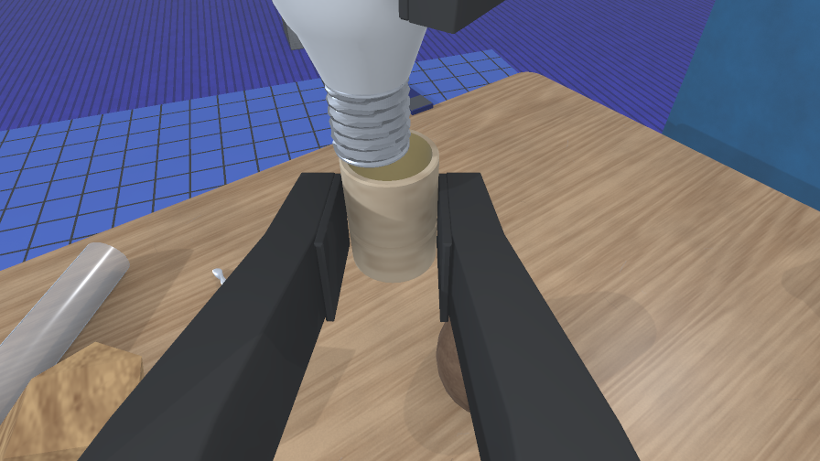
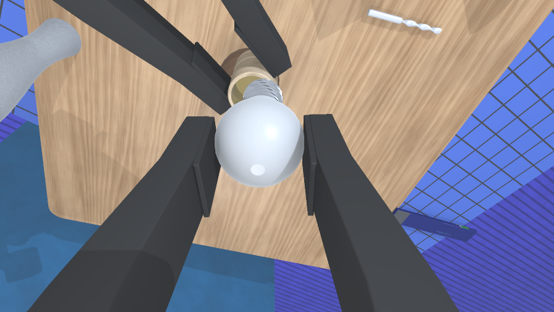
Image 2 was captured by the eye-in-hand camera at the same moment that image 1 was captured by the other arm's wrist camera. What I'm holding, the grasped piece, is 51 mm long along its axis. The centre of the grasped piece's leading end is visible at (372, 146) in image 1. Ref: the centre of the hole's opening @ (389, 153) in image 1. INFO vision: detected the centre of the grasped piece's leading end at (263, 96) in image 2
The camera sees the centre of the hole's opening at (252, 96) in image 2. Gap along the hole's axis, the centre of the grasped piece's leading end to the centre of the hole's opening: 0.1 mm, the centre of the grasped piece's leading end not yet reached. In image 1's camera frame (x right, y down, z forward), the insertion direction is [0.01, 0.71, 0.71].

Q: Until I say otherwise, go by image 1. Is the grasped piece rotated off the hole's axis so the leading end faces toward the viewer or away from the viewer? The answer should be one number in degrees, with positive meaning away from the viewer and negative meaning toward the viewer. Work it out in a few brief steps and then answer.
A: If it were straight, the grasped piece would be seen about 55° from end-on
It's seen about 55° from end-on
Its tail end leans 55 - 55 = 0°
Answer: 0

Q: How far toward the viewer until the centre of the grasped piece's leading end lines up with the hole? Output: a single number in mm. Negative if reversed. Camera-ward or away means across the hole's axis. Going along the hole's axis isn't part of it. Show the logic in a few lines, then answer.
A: Image 1: leading end at (372, 146), hole at (389, 153)
Image 2: leading end at (263, 96), hole at (252, 96)
Let g be the gap along the axis, d the offset away from image 1's camera, and s the offset to the right in image 1
s ≈ -3.5 mm
In image 1 it looks 1.8 mm out along the axis: 0.81 g + 0.58 d + 0.01 s = 1.8
In image 2 it looks 4.5 mm across the axis (right is positive): 0.78 d - 0.63 s = 4.5
Solving: g = 0.2 mm, d = 2.9 mm
Answer: 2.9

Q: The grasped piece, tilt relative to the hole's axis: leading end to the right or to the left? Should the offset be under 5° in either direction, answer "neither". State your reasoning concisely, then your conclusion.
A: Leading end at (372, 146)
20 mm back along its center line: (364, 57)
If it were straight, that would be at (364, 57)
The difference has a component of 0.0 px to the left
At about 5.34 px/mm, that's 0.0 / 5.34 = 0.0 mm
Its tail end leans asin(0.0 / 20) = 0° that way
Answer: neither
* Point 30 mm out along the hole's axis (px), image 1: (381, 8)
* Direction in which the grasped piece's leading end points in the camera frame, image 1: [0.01, 0.71, 0.71]
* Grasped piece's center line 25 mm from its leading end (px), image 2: (261, 126)
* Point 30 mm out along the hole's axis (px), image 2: (247, 133)
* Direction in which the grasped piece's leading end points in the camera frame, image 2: [0.00, -0.58, 0.81]
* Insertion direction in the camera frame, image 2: [0.00, -0.58, 0.81]
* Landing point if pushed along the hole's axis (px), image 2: (263, 96)
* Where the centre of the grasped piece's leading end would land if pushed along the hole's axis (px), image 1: (372, 146)

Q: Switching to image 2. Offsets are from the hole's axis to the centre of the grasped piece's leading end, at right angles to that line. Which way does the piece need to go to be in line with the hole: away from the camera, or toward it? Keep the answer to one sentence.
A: It needs to go away from the camera.

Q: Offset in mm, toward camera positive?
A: 0.7 mm
